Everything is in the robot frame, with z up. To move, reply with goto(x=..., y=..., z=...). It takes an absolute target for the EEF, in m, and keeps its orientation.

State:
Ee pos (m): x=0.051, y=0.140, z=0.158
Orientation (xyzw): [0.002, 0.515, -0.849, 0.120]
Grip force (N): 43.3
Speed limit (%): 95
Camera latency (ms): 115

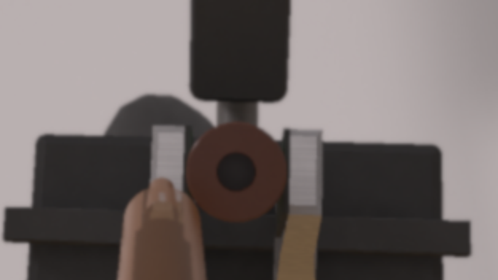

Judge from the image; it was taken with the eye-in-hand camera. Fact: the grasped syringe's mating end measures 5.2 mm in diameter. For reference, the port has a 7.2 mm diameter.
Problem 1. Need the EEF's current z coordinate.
0.158
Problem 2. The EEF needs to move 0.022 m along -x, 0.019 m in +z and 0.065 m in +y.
goto(x=0.029, y=0.205, z=0.177)
